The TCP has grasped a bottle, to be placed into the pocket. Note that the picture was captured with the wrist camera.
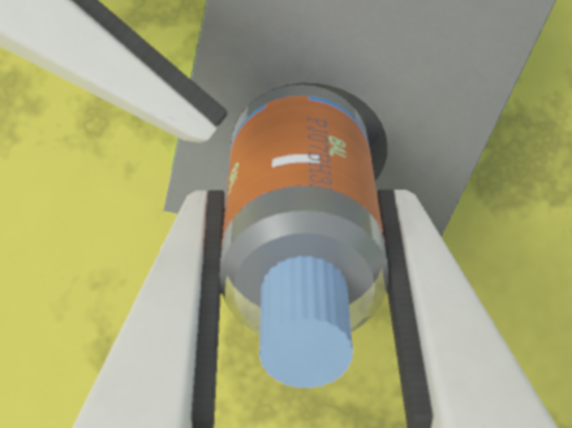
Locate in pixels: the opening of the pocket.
(309,149)

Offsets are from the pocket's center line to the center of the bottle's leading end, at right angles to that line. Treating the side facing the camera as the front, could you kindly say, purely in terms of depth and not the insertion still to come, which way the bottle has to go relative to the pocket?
Toward the back

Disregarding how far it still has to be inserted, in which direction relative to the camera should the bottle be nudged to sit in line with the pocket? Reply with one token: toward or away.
away

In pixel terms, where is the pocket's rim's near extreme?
(315,83)

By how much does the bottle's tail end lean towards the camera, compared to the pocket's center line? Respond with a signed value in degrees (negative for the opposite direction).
6.9

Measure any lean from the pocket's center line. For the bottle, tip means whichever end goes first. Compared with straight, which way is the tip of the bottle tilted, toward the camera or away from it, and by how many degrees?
Away from the camera, 6.9°

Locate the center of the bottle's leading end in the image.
(299,140)

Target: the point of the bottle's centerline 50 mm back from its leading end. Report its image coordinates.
(305,345)

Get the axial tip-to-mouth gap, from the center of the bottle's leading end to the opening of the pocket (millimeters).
4.0 mm

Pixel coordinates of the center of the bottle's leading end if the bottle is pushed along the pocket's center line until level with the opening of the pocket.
(300,126)

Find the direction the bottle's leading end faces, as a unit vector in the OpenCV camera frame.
[0.02, -0.55, 0.84]

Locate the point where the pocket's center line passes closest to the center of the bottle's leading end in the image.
(307,163)

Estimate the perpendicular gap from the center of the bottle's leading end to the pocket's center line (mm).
4.9 mm
